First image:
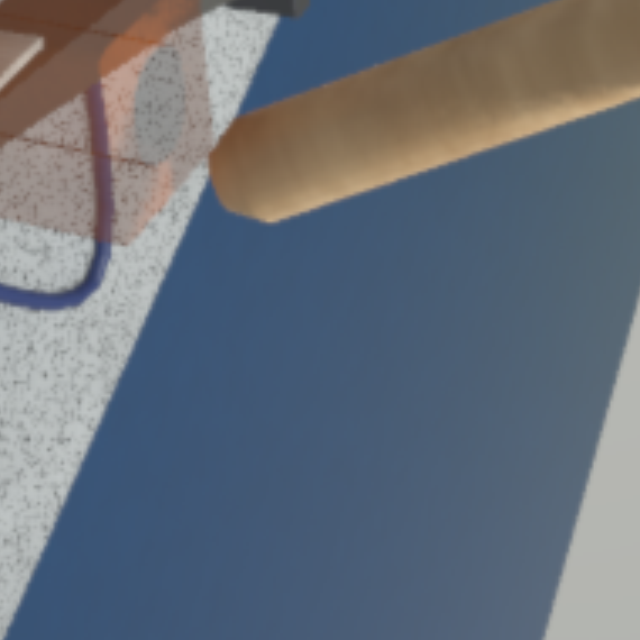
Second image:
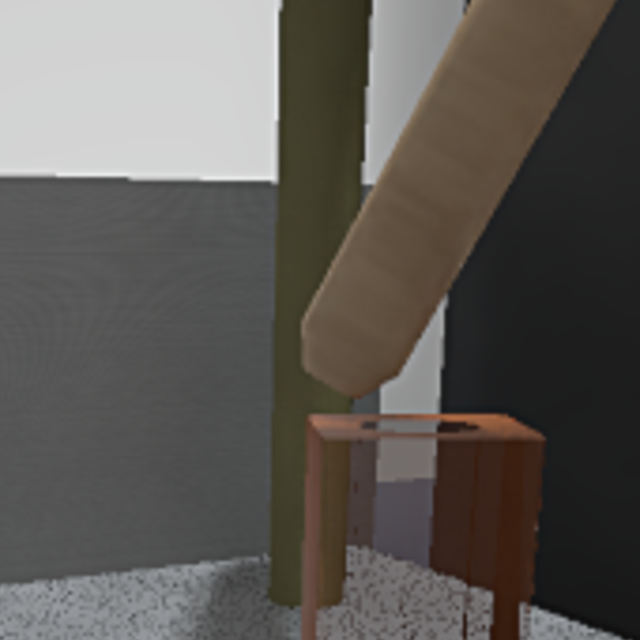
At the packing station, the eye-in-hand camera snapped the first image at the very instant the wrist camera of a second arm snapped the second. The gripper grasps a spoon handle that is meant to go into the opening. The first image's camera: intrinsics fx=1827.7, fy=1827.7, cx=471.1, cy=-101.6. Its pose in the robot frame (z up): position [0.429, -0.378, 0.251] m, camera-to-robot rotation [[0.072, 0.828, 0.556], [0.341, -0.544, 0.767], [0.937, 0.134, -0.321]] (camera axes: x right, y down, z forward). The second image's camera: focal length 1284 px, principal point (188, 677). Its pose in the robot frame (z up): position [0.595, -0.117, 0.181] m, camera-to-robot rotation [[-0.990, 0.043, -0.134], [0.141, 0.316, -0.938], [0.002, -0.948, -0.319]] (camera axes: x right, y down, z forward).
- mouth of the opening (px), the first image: (160, 105)
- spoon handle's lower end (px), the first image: (224, 180)
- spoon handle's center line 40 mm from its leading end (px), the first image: (559, 61)
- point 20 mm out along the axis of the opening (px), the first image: (336, 139)
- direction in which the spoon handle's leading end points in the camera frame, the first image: [-0.88, 0.35, 0.33]
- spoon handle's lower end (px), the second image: (332, 381)
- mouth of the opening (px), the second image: (419, 426)
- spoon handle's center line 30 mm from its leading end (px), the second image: (484, 106)
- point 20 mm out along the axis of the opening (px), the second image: (430, 233)
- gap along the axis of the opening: 5.1 mm
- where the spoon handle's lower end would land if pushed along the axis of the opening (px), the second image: (330, 429)
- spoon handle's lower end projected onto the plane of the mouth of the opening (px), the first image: (182, 171)

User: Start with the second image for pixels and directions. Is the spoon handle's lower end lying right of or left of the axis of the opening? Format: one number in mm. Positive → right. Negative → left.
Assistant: -9.6

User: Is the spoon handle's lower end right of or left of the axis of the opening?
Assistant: left

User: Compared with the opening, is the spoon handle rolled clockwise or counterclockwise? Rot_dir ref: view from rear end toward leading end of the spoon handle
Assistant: clockwise

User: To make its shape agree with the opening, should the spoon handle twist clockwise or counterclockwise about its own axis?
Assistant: counterclockwise

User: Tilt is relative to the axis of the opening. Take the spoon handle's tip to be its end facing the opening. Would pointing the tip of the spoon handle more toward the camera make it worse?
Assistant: No

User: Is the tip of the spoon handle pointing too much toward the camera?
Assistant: No

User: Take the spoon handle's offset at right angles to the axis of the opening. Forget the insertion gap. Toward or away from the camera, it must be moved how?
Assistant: Away from the camera

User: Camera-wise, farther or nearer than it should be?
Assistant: Nearer

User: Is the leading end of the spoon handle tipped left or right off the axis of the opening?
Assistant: left
